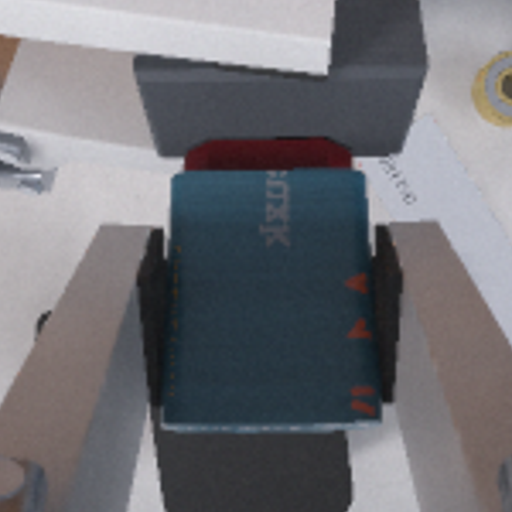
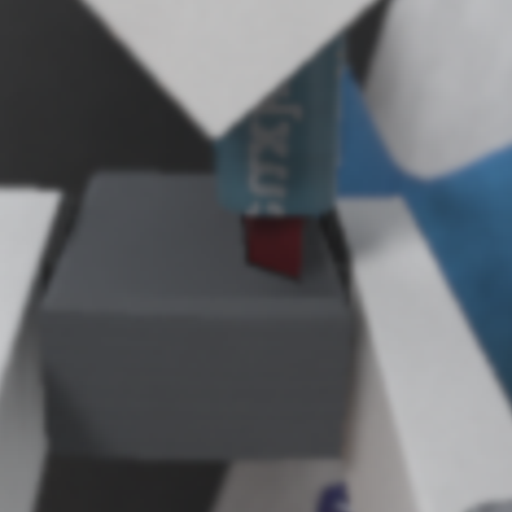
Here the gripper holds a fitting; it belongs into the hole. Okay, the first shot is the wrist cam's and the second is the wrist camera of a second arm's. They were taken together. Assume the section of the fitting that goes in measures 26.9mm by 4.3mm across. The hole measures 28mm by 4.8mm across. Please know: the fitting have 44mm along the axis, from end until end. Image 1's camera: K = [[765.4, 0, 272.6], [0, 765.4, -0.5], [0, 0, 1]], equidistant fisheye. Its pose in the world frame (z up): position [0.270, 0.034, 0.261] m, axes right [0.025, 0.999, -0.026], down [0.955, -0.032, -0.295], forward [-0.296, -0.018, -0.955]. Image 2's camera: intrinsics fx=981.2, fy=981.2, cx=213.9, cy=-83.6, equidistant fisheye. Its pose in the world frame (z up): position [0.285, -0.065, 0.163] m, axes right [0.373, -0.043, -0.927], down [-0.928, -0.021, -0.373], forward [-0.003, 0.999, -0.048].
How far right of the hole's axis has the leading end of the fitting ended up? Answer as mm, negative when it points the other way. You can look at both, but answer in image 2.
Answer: +0.1
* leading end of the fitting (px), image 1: (268, 145)
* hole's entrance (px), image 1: (268, 144)
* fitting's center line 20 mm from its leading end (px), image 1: (269, 267)
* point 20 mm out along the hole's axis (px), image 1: (269, 266)
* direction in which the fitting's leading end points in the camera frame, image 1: [-0.01, -0.79, 0.61]
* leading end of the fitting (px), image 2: (266, 231)
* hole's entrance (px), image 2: (265, 232)
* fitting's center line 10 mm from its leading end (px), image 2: (270, 137)
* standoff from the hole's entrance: 0.2 mm
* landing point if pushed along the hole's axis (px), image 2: (266, 232)
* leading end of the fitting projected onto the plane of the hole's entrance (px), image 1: (268, 144)
